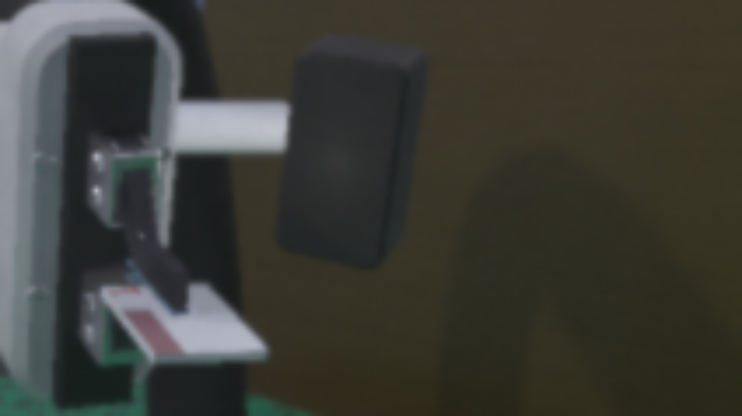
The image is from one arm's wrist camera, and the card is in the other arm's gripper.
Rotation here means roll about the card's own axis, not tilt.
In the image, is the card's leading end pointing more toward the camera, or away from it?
toward
